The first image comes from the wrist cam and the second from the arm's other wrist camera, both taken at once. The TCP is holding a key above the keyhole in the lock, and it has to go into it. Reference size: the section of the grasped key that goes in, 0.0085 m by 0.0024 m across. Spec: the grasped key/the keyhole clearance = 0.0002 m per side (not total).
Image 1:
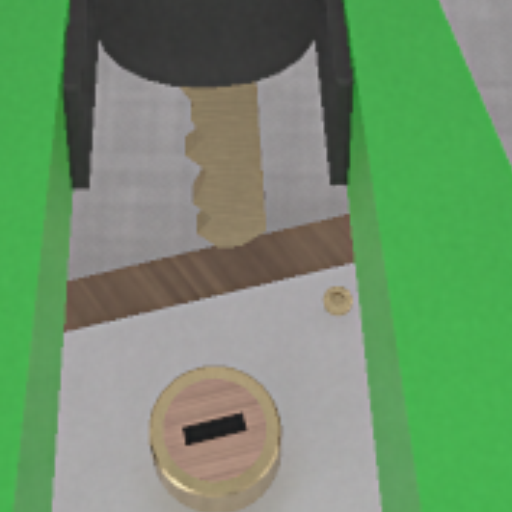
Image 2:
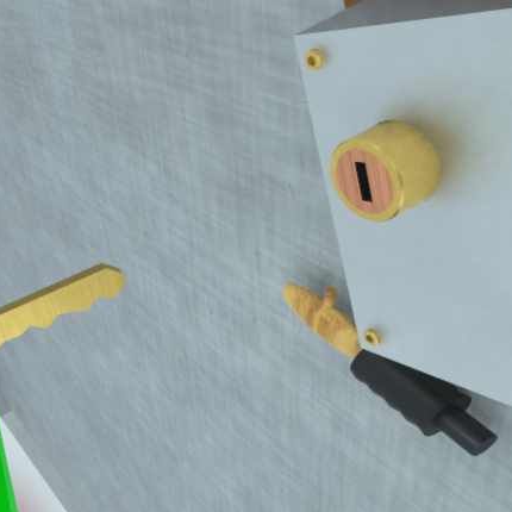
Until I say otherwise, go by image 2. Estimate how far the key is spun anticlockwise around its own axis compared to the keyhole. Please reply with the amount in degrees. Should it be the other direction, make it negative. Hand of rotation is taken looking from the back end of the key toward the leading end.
-13
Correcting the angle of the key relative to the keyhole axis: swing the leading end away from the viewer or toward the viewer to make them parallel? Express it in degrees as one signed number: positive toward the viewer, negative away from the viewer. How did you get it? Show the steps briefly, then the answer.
Leading end at (122, 276)
20 mm back along its center line: (32, 315)
If it were straight, that would be at (36, 320)
The difference has a component of 2.9 px away from the viewer
At about 1.11 px/mm, that's 2.9 / 1.11 = 2.6 mm
Its back end leans asin(2.6 / 20) = 7° that way, so its leading end points toward the viewer
So: -7
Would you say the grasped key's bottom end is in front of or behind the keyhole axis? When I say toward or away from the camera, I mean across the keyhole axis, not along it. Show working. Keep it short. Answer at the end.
Image 2: leading end at (122, 276), keyhole at (363, 181)
Image 1: leading end at (229, 237), keyhole at (214, 429)
Let g be the gap along the axis, d the offset away from image 2's camera, and s the offset downward in image 2
s ≈ -6.1 mm
In image 2 it looks 44.1 mm out along the axis: 0.8 g + 0.6 d + 0.01 s = 44.1
In image 1 it looks 20.7 mm out along the axis: 0.3 g + 0.79 d - 0.53 s = 20.7
Solving: g = 54.0 mm, d = 1.6 mm
So: Behind
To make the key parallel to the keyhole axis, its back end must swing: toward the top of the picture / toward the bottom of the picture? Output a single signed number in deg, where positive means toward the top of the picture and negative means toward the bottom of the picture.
-4
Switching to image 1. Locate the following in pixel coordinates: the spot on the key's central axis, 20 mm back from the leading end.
(218, 134)
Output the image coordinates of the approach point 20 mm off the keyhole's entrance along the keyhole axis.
(209, 381)
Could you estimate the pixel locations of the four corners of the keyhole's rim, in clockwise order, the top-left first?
(181, 427), (242, 412), (247, 431), (186, 446)
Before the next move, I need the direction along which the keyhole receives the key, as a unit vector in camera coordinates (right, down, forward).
[0.06, 0.54, 0.84]
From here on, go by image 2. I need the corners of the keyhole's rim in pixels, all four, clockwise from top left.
(354, 161), (365, 162), (372, 202), (362, 200)
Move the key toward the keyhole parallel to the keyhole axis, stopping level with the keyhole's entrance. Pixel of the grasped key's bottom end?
(343, 159)
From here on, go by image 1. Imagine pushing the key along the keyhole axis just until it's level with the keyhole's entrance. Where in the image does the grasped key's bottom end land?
(238, 391)
